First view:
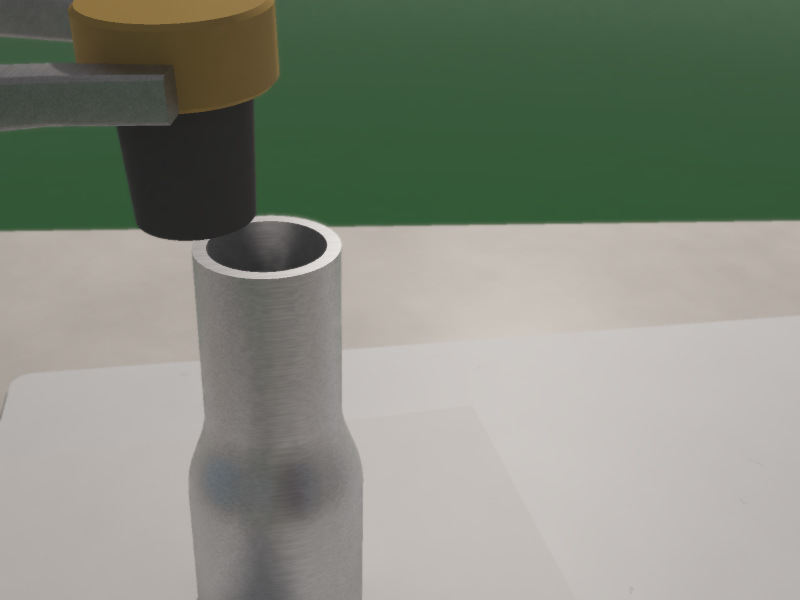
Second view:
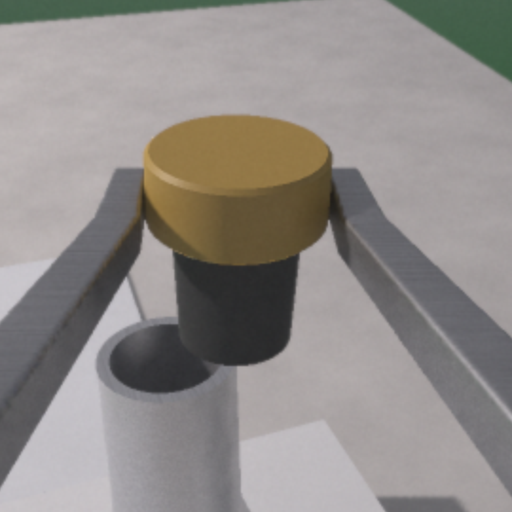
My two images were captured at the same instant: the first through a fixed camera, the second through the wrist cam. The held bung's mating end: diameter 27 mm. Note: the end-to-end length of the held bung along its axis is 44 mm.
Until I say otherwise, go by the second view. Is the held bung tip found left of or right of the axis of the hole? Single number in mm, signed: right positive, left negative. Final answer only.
+16.2

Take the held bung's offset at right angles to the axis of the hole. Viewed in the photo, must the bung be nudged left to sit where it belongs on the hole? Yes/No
Yes

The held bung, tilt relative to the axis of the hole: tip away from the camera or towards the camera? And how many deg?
away, 1 degree

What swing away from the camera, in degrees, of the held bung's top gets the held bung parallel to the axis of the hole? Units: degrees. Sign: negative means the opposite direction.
+1

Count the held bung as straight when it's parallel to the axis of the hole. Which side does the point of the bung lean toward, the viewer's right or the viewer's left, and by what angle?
The viewer's left, 2°

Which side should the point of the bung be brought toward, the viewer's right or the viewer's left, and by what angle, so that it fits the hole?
The viewer's right, 2°

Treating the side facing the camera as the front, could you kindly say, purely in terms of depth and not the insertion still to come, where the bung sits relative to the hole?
In front of it
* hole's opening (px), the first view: (267, 245)
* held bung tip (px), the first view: (196, 213)
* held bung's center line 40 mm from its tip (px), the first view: (174, 21)
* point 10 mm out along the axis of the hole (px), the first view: (265, 204)
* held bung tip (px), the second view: (234, 330)
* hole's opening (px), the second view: (165, 356)
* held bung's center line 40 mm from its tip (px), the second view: (237, 168)
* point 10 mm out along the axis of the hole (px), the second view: (163, 321)
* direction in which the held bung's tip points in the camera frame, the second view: [0.00, 0.90, 0.43]
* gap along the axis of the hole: 14.4 mm
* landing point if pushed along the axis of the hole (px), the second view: (236, 383)
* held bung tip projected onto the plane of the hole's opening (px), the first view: (201, 275)

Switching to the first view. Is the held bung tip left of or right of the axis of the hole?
left

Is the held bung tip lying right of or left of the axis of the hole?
left

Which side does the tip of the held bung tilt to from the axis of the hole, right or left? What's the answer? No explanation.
right

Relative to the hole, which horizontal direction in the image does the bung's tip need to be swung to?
Left
